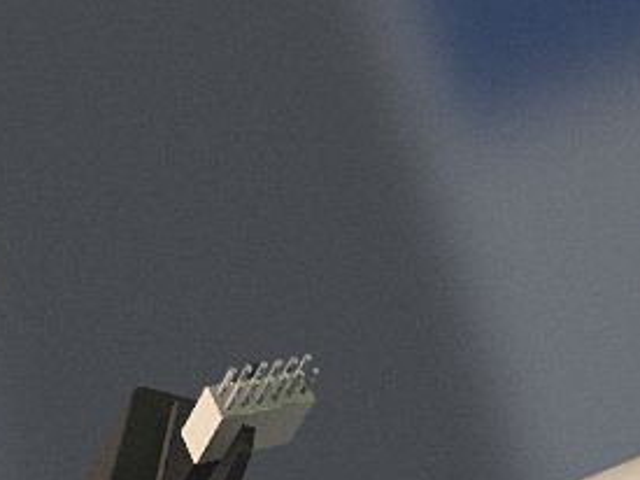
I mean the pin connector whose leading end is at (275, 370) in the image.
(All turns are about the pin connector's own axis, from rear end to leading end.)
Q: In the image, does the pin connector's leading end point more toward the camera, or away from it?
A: toward
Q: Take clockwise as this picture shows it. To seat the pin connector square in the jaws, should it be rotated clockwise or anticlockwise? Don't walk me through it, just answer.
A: clockwise
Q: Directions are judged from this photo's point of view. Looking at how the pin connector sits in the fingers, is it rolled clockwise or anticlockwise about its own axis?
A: anticlockwise
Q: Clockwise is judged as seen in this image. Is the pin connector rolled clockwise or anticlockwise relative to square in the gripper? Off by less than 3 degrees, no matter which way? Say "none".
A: anticlockwise
